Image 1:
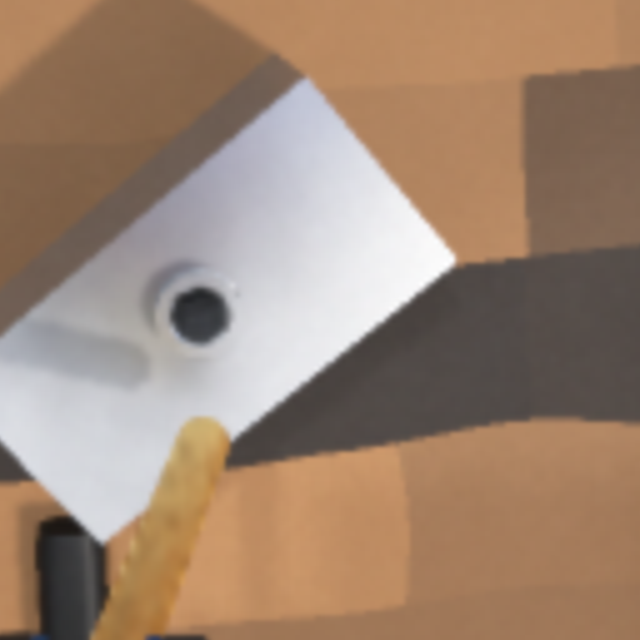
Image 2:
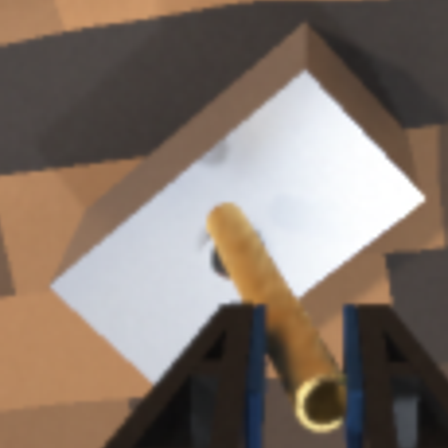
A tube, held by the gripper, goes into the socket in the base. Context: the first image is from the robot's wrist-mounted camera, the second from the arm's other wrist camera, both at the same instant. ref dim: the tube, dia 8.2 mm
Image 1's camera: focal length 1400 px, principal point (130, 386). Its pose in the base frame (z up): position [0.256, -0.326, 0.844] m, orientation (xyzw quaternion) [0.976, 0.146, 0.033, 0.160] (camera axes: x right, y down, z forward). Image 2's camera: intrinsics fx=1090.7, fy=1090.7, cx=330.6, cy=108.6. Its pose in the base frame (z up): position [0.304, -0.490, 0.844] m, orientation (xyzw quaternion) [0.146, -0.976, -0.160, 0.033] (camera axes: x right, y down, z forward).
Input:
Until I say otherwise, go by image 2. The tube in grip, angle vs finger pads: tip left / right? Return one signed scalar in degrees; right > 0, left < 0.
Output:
-14
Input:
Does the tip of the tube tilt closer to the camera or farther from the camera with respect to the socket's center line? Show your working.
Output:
Tip at (226, 222)
50 mm back along its center line: (276, 314)
If it were straight, that would be at (203, 353)
The difference has a component of 42.9 px closer to the camera
At about 5.5 px/mm, that's 42.9 / 5.5 = 7.8 mm
Its rear end leans asin(7.8 / 50) = 9° that way, so its tip points farther from the camera
=> farther
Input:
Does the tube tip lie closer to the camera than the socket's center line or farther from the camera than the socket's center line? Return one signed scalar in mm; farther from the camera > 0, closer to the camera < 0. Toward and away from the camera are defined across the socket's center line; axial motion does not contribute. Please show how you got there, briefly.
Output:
Image 2: tip at (226, 222), socket at (233, 259)
Image 1: tip at (204, 439), socket at (199, 316)
Let g be the gap along the axis, d the offset away from image 2's camera, and s the offset to the right in image 2
s ≈ -2.7 mm
In image 2 it looks -7.2 mm out along the axis: 0.45 g + 0.89 d + 0.01 s = -7.2
In image 1 it looks 18.9 mm out along the axis: 0.28 g - 0.88 d - 0.39 s = 18.9
Solving: g = 14.8 mm, d = -15.6 mm
=> -15.6
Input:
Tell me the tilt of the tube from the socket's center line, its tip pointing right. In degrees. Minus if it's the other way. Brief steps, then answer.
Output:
Tip at (226, 222)
50 mm back along its center line: (276, 314)
If it were straight, that would be at (203, 353)
The difference has a component of 66.6 px right
At about 6.25 px/mm, that's 66.6 / 6.25 = 10.7 mm
Its rear end leans asin(10.7 / 50) = 12° that way, so its tip points left
=> -12
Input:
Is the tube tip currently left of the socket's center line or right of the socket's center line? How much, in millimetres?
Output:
left, 2.7 mm
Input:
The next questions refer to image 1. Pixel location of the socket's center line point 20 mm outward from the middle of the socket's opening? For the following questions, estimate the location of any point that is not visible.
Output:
(208, 353)
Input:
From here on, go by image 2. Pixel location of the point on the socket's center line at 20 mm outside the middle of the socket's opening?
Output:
(226, 303)
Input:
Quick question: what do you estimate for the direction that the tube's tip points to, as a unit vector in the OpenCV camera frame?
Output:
[-0.25, -0.20, 0.95]
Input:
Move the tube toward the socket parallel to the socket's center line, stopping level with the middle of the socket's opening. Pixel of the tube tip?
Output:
(231, 193)
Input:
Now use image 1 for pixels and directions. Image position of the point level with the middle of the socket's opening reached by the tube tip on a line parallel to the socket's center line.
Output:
(198, 407)
